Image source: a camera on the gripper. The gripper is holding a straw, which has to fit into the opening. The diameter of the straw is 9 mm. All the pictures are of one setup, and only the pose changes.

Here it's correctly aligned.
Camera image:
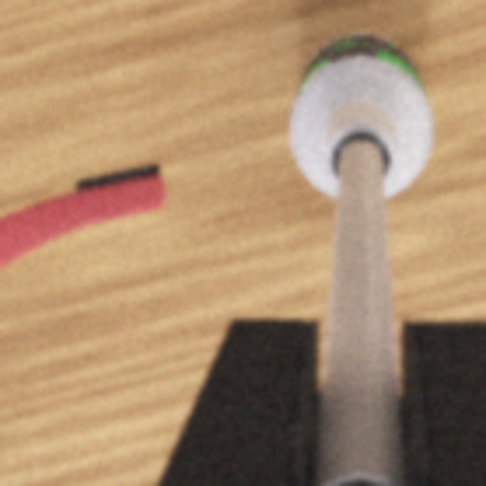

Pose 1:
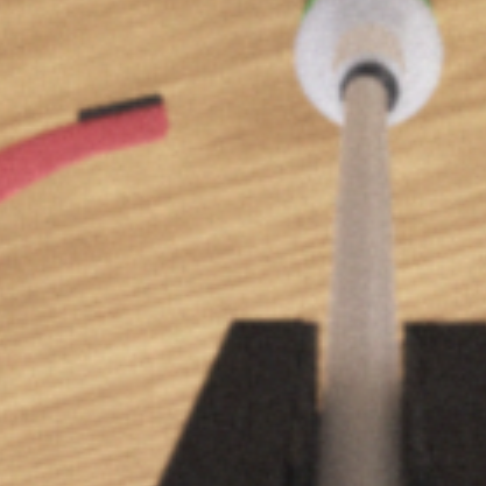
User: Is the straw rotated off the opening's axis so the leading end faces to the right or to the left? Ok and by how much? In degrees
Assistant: 0 degrees

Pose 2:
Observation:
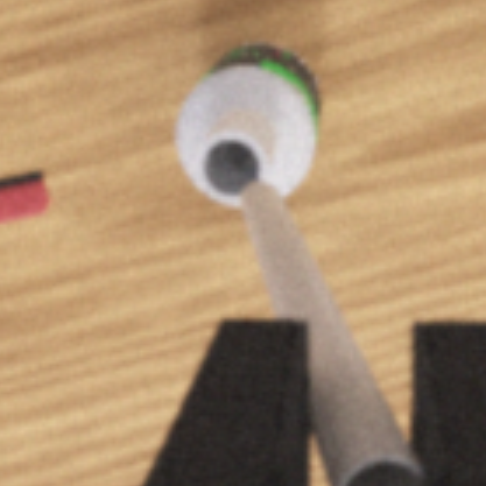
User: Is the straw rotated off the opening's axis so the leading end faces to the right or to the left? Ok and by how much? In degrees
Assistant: 9 degrees left

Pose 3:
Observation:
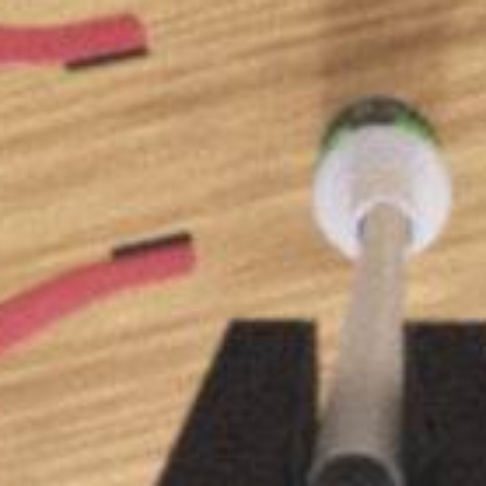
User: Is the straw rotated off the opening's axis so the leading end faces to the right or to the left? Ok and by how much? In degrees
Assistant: 2 degrees right

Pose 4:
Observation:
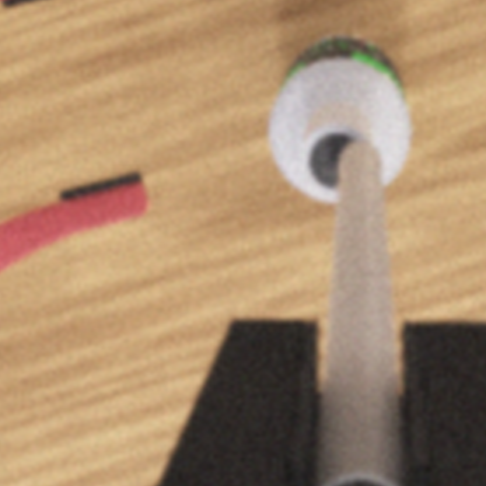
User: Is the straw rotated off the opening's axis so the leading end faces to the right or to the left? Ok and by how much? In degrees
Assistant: 0 degrees

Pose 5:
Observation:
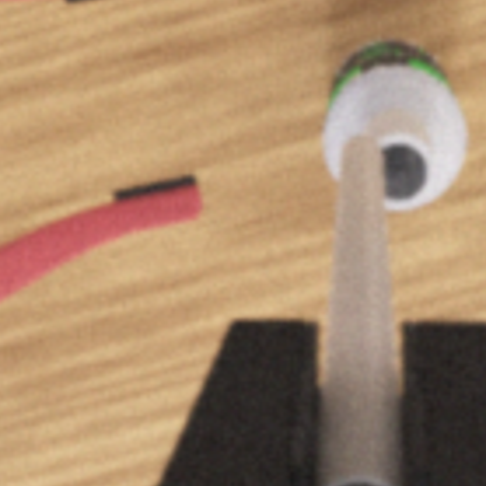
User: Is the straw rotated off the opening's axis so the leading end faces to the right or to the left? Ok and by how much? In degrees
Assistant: 0 degrees

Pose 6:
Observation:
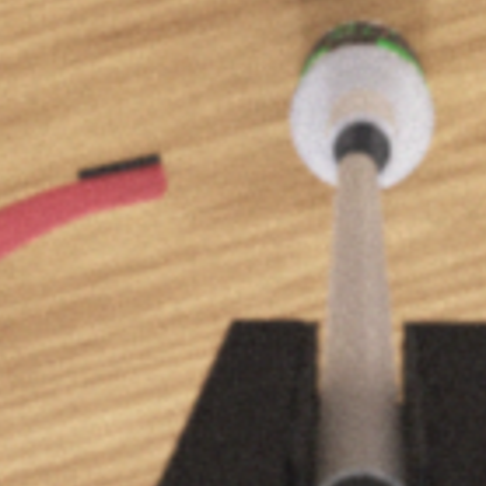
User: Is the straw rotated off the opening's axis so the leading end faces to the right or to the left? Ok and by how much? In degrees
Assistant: 0 degrees

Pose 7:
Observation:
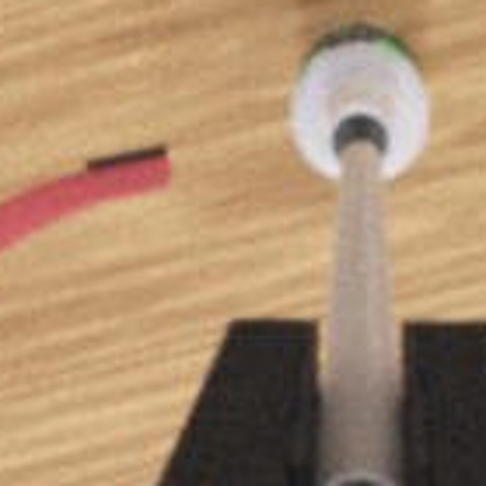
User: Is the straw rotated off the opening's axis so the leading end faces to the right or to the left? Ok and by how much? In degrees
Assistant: 0 degrees
